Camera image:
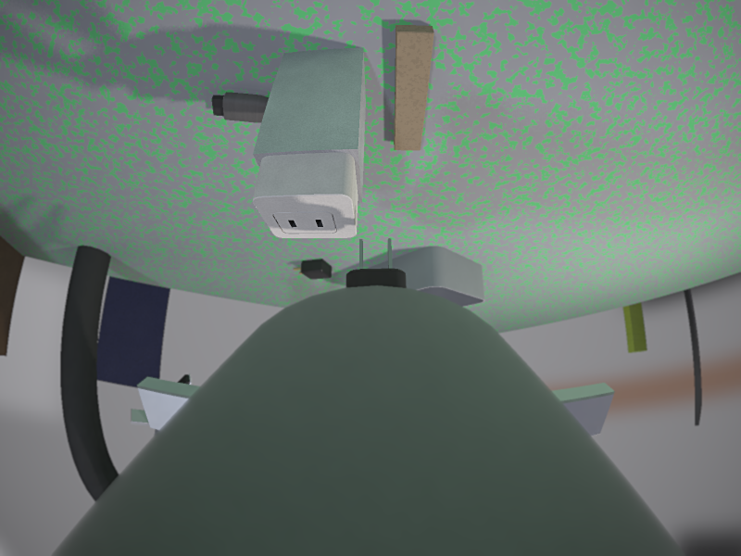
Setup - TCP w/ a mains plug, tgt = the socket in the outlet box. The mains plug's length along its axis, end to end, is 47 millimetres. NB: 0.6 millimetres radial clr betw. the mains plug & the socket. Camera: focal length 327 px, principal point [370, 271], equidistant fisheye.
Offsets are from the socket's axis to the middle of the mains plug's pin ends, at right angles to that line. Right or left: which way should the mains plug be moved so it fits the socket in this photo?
left
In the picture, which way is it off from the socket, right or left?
right
